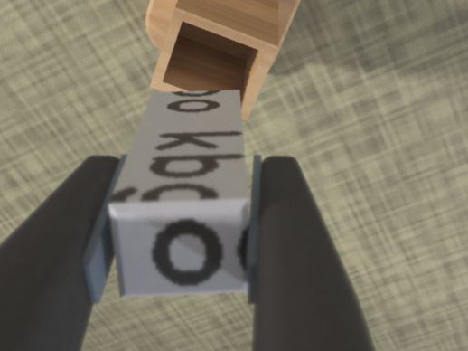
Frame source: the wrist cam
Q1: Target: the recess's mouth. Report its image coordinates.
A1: (212, 67)
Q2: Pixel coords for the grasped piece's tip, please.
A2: (198, 122)
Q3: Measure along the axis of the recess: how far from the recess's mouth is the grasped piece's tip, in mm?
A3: 15.7 mm
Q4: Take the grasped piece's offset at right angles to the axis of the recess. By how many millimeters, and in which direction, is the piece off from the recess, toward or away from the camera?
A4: 5.3 mm away from the camera
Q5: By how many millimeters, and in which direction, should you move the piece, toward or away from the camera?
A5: 5.3 mm toward the camera
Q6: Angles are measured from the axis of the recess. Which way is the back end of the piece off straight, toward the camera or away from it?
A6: Toward the camera, by 12.0°.
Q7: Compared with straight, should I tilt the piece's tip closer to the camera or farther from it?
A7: Closer to the camera.
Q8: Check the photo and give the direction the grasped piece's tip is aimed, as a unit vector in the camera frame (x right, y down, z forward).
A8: [-0.07, -0.39, 0.92]
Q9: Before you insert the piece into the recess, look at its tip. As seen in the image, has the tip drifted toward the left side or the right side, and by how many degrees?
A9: The left side, 1.5 degrees
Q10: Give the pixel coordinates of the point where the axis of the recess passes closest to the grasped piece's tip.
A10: (206, 100)
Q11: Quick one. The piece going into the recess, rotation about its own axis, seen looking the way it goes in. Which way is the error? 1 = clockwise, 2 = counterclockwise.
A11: 2
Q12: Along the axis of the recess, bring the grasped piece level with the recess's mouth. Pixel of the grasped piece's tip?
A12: (205, 88)
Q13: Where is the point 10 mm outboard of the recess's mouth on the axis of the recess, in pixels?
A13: (208, 87)
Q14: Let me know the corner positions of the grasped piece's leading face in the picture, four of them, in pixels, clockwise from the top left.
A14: (158, 95), (234, 93), (236, 148), (162, 150)
